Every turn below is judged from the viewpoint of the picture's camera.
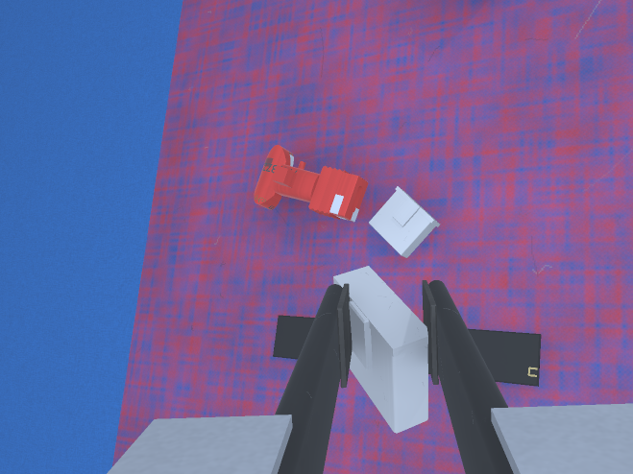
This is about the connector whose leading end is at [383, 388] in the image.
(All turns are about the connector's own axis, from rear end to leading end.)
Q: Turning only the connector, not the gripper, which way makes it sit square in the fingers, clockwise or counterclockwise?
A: clockwise
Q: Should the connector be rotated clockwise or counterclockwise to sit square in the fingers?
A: clockwise
